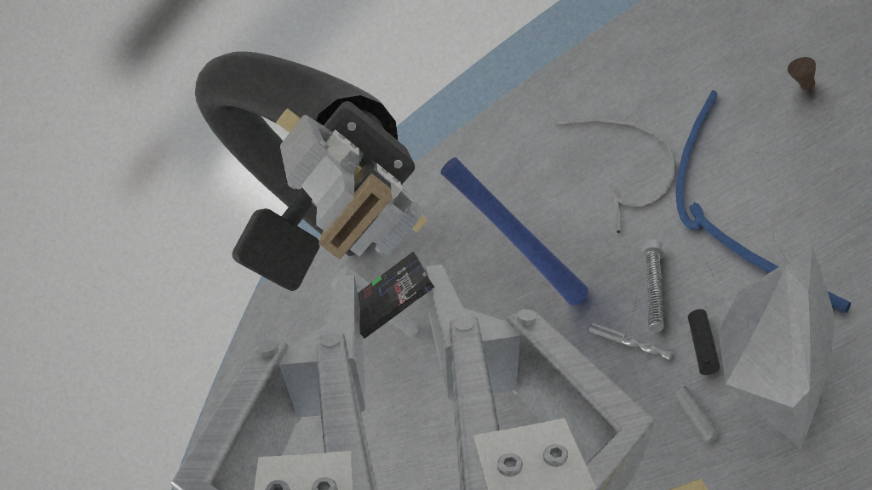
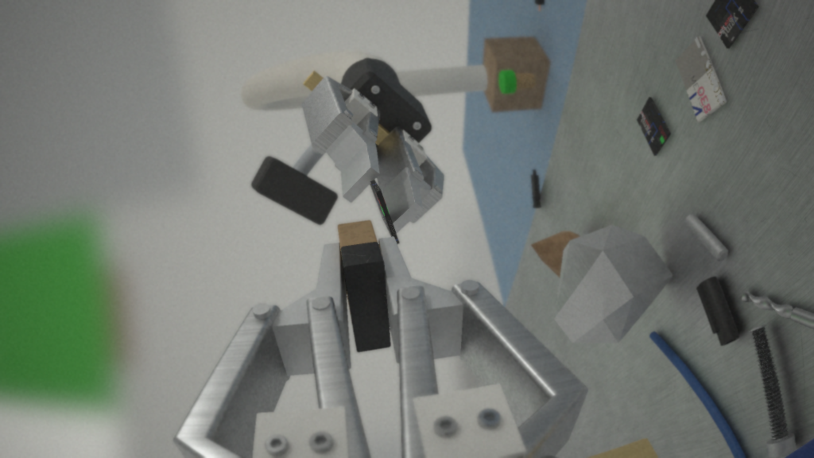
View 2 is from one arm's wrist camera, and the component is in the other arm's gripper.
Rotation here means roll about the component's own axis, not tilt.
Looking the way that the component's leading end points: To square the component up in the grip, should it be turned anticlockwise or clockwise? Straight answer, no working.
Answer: Clockwise

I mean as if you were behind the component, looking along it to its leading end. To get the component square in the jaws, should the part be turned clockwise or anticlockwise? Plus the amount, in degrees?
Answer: Clockwise, 30 degrees

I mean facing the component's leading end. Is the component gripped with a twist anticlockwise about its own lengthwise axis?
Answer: No
